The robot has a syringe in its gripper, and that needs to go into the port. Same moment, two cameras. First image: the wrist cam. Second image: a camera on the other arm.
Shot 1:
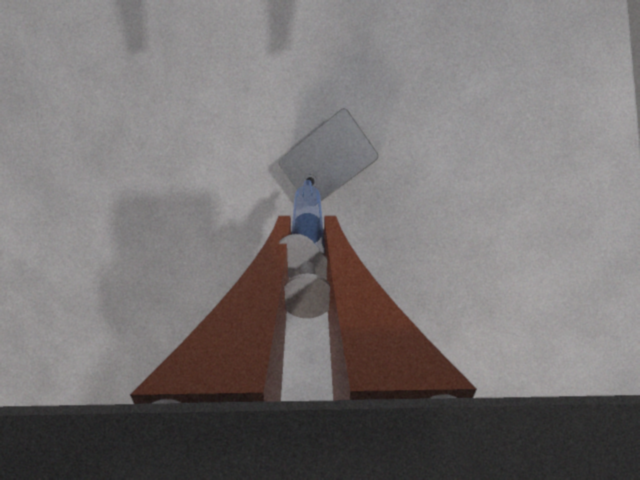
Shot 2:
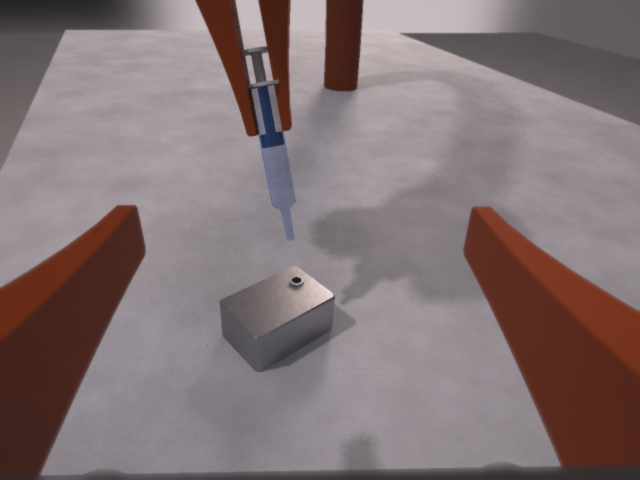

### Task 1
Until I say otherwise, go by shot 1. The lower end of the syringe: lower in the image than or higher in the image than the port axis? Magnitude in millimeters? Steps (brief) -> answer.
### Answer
Tip at [307, 183], port at [310, 181]
Gap along the axis ≈ 27.8 mm
Pushed straight in, it lands at [316, 180]
Its miss has a component of 0.7 px up in the image
Scale that way ≈ 1.64 px/mm
Offset = 0.7 / 1.64 = 0.4 mm
Answer: higher, 0.4 mm
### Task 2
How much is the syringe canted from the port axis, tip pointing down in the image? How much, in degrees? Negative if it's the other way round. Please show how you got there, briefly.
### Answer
Tip at [307, 183]
50 mm back along its center line: [307, 226]
If it were straight, that would be at [282, 190]
The difference has a component of 36.2 px down in the image
At about 2.54 px/mm, that's 36.2 / 2.54 = 14.3 mm
Its tail end leans asin(14.3 / 50) = 17° that way, so its tip points up in the image
Answer: -17
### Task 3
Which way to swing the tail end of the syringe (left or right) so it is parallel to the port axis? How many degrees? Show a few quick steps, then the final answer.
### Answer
Tip at [307, 183]
50 mm back along its center line: [307, 226]
If it were straight, that would be at [282, 190]
The difference has a component of 22.8 px right
At about 2.48 px/mm, that's 22.8 / 2.48 = 9.2 mm
Its tail end leans asin(9.2 / 50) = 11° that way, so its tip points left
Answer: left, 11°
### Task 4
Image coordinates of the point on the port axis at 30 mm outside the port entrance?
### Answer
[299, 184]
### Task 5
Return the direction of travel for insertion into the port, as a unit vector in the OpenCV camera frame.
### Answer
[0.16, -0.23, 0.96]
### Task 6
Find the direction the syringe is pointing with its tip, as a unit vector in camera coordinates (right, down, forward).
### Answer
[-0.03, -0.50, 0.87]
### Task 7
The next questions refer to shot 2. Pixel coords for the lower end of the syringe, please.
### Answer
[290, 239]
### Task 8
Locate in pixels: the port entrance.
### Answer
[296, 280]
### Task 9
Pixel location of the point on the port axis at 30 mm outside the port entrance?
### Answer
[298, 235]
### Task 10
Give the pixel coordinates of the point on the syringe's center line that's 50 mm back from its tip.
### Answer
[273, 144]
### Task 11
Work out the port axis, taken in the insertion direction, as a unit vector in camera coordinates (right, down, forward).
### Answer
[-0.06, 0.83, 0.55]
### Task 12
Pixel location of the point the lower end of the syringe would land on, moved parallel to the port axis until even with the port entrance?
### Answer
[289, 280]
